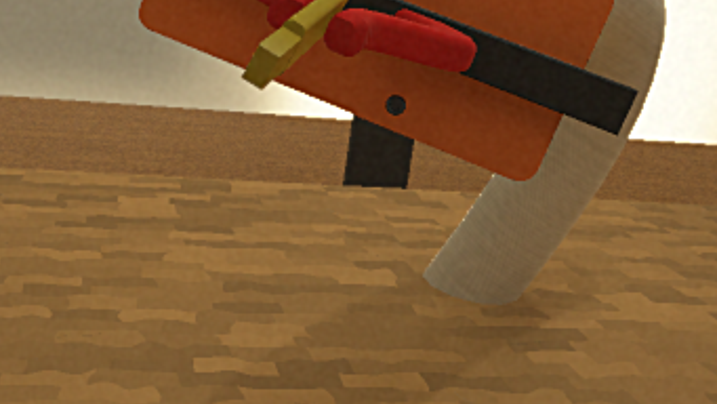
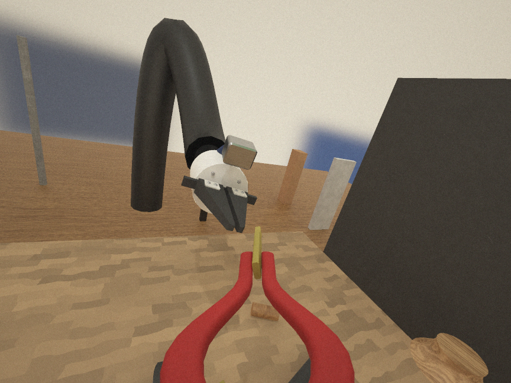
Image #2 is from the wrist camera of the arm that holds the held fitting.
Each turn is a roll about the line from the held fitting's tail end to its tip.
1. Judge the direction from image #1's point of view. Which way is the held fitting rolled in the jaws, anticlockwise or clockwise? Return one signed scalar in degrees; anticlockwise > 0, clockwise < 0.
-9.6
